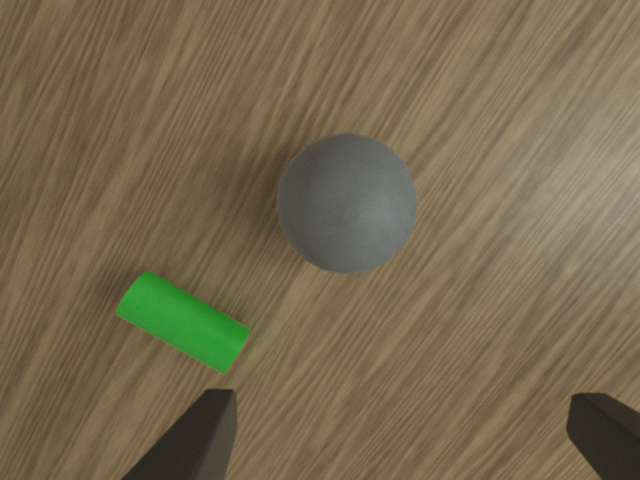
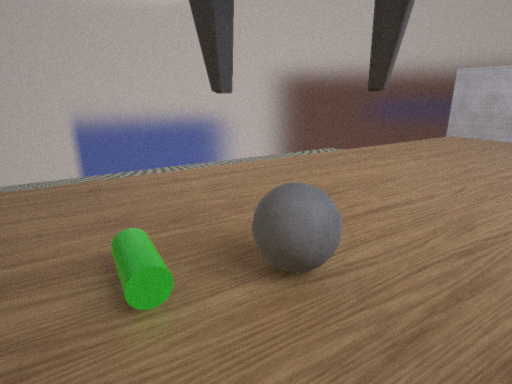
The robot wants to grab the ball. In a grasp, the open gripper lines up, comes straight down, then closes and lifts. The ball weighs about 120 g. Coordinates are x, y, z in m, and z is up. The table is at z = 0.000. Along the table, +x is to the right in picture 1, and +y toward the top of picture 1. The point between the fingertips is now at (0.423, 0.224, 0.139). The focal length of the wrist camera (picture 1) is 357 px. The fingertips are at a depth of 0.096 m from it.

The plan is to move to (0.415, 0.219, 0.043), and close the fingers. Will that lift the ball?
No

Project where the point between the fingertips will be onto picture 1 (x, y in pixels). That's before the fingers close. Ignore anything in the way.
(346, 294)
